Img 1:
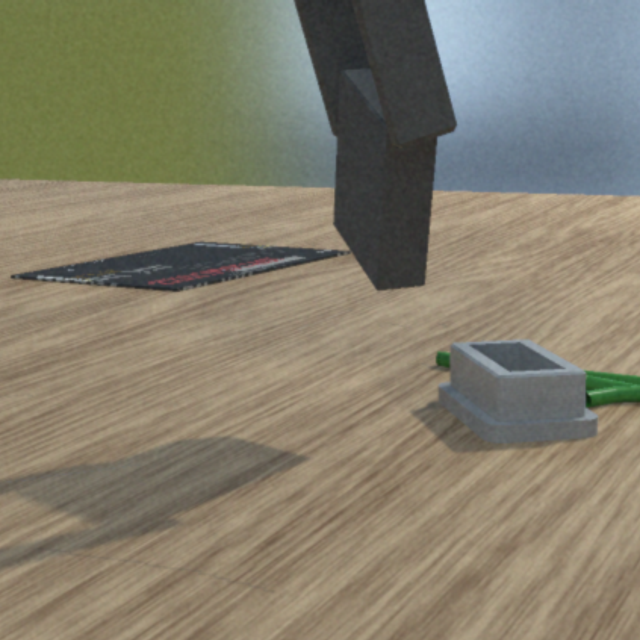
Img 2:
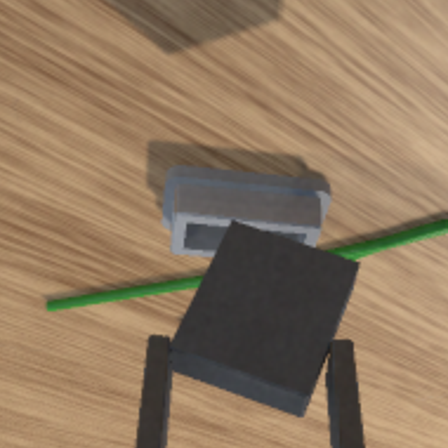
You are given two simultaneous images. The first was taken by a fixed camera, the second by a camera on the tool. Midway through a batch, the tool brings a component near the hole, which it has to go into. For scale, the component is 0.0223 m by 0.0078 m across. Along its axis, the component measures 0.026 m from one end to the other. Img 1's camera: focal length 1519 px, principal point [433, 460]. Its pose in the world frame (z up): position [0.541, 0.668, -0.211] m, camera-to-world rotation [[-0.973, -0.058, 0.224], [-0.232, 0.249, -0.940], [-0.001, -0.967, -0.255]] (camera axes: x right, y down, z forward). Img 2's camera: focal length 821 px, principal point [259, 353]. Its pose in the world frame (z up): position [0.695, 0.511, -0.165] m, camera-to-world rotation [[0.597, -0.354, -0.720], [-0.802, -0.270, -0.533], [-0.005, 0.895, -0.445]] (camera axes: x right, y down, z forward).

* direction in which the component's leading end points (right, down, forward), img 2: [0.35, -0.81, 0.47]
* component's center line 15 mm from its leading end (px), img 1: [383, 167]
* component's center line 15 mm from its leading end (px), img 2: [262, 324]
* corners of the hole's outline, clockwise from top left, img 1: [467, 344], [519, 342], [566, 368], [509, 371]
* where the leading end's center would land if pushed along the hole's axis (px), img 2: [292, 177]
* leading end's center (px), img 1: [377, 256]
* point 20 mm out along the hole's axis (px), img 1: [516, 230]
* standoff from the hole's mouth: 16.0 mm
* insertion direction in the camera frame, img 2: [0.01, -0.90, 0.45]
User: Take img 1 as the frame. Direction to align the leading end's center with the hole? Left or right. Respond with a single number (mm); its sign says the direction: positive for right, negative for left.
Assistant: 21.8
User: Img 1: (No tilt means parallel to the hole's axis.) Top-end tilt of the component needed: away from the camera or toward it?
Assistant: The top end needs tilting 20° away from the camera.
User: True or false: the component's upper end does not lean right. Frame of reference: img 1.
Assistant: false
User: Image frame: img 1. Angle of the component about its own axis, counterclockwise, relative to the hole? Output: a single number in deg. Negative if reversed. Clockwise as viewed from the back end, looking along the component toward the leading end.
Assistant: 7
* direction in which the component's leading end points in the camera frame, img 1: [-0.08, 0.82, 0.57]
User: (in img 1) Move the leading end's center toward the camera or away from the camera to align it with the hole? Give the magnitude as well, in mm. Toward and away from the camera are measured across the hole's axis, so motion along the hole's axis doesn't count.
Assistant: 0.1 mm toward
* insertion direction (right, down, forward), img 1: [0.00, 0.97, 0.26]
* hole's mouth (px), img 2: [244, 241]
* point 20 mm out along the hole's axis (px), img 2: [242, 330]
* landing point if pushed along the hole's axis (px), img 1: [378, 356]
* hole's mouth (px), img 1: [515, 356]
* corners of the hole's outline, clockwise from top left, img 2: [186, 222], [307, 234], [298, 259], [183, 248]
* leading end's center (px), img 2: [294, 253]
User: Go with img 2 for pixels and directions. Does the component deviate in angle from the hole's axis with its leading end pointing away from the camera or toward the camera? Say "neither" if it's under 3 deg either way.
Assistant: away
